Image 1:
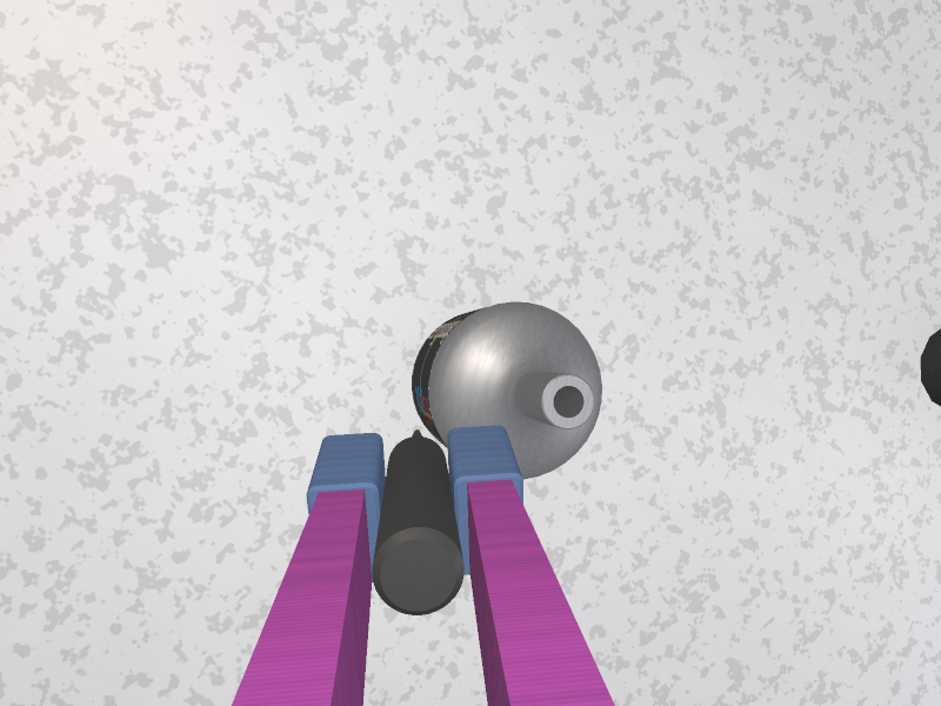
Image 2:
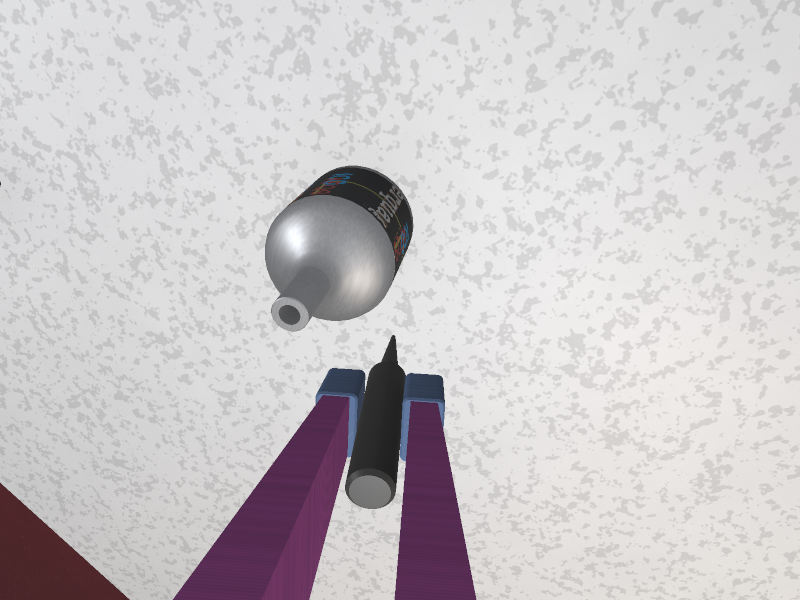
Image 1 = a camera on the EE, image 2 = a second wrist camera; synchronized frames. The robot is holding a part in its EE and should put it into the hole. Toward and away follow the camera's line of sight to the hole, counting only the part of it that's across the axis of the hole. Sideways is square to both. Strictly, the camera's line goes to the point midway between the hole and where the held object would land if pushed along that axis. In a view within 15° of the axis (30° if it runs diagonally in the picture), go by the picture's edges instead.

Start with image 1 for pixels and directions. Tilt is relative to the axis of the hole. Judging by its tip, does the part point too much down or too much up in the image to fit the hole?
up
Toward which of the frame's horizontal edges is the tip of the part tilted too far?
Toward the top edge
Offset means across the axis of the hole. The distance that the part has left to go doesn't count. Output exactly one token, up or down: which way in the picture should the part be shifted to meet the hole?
up
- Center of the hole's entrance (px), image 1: x=568, y=401
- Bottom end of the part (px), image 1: x=417, y=432
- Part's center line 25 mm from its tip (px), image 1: x=417, y=462
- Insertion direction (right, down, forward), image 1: [-0.20, 0.00, 0.98]
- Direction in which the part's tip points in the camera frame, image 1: [-0.08, -0.11, 0.99]
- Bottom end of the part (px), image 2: x=393, y=336
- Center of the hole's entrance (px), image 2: x=289, y=314
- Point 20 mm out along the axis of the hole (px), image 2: x=268, y=344
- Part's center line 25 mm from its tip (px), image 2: x=387, y=375
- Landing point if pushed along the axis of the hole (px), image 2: x=399, y=320
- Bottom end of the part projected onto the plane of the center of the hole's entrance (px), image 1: x=411, y=427
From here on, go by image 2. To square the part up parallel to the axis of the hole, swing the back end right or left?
Left
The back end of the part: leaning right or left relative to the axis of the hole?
Right
